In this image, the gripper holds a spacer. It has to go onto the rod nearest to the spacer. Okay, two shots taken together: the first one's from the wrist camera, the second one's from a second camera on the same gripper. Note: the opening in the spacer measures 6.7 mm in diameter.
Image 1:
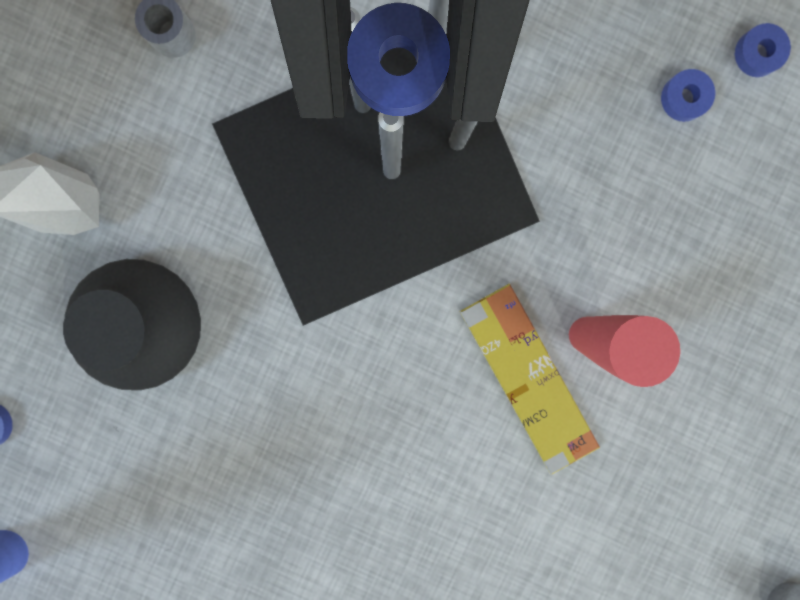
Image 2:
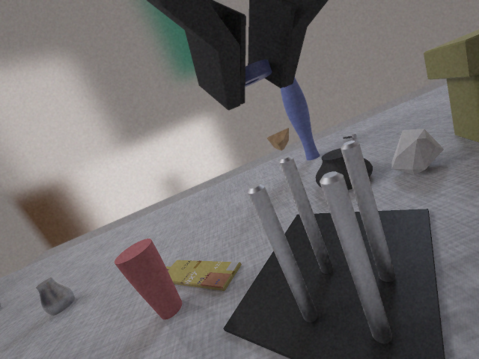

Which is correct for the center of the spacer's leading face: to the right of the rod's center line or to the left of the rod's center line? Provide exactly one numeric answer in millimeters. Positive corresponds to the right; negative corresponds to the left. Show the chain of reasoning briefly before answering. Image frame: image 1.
Lower end at (398, 66), rod at (390, 117)
Gap along the axis ≈ 32.6 mm
Pushed straight on, it lands at (397, 123)
Its miss has a component of 6.3 px to the right
Scale that way ≈ 4.16 px/mm
Offset = 6.3 / 4.16 = 1.5 mm
So: +1.5
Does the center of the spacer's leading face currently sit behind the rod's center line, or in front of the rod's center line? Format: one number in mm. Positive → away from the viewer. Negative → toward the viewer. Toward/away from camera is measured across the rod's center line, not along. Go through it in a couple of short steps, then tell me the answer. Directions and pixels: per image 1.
Image 1: lower end at (398, 66), rod at (390, 117)
Image 2: lower end at (251, 82), rod at (285, 157)
Let g be the gap along the axis, d the offset away from image 1's camera, and s the offset to the right in image 1
s ≈ 1.5 mm
In image 1 it looks 8.3 mm out along the axis: 0.3 g + 0.95 d - 0.02 s = 8.3
In image 2 it looks 31.7 mm out along the axis: 0.97 g - 0.2 d - 0.14 s = 31.7
Solving: g = 32.6 mm, d = -1.5 mm
So: -1.5
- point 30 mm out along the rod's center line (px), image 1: (389, 64)
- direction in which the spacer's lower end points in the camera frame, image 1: [-0.01, -0.04, 1.00]
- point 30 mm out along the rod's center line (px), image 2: (258, 86)
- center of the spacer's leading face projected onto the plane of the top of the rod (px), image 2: (280, 159)
